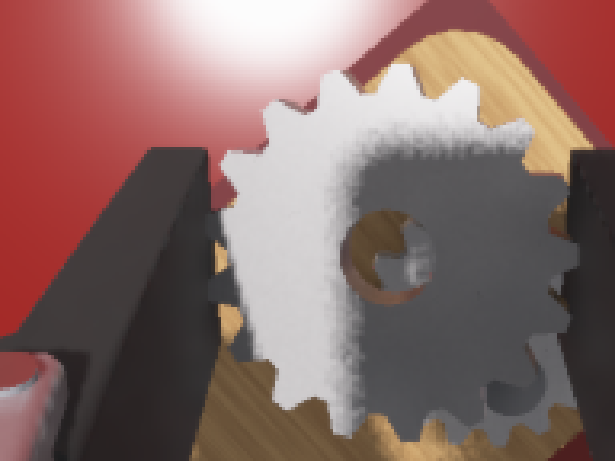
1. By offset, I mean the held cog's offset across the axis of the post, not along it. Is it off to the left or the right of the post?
left

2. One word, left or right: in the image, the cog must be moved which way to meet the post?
right

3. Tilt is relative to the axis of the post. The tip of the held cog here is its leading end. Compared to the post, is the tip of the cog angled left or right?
Right.

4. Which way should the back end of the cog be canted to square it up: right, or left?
It should be canted right.

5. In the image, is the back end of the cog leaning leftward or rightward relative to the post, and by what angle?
Leftward, 6°

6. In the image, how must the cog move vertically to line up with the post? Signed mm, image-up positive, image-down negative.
-17.5 mm

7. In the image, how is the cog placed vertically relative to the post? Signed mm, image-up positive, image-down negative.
+17.5 mm
